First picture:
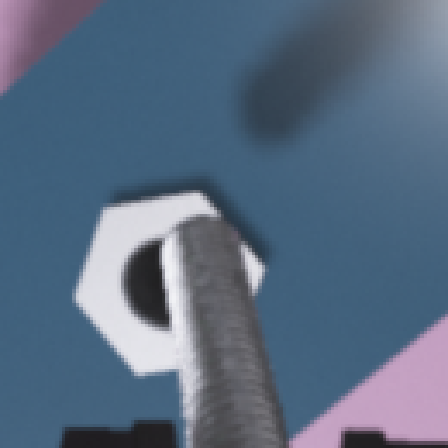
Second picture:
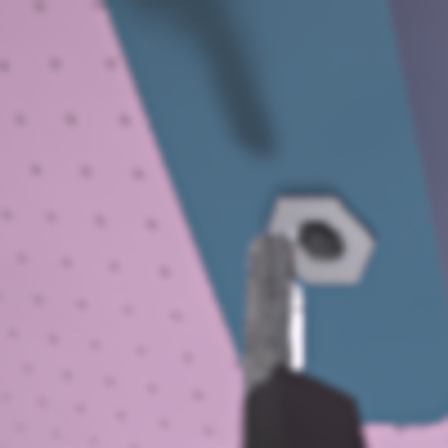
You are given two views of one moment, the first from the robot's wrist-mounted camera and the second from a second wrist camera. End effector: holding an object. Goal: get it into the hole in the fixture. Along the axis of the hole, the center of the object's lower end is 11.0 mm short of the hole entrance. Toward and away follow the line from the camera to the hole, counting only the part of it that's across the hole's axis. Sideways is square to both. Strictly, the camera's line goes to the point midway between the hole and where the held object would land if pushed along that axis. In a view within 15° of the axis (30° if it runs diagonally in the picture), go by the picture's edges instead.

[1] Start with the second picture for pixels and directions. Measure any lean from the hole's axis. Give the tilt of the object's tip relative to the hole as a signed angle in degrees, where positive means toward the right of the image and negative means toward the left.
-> -16°
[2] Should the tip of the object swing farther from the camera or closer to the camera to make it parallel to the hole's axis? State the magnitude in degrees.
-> Closer, 14 degrees
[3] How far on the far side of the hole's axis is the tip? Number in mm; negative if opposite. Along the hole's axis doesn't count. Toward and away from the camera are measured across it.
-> -4.9
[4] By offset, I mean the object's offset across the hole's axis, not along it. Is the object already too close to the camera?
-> Yes
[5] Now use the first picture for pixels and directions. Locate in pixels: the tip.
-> (201,248)
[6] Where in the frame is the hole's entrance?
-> (168,283)
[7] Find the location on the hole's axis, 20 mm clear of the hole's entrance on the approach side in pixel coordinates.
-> (113,331)
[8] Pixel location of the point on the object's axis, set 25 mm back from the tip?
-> (234,420)
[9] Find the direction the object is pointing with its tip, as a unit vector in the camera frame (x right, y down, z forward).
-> [-0.01, -0.32, 0.95]
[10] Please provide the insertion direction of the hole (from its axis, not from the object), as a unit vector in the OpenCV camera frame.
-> [0.24, -0.05, 0.97]
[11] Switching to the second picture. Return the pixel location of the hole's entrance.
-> (318,241)
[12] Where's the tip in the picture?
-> (272,250)
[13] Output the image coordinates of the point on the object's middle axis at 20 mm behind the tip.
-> (270,352)
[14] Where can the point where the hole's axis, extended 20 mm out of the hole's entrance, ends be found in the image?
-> (263,338)
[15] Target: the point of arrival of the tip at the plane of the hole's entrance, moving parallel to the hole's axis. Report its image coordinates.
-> (303,201)
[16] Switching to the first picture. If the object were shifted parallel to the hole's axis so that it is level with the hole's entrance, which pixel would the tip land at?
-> (225,228)
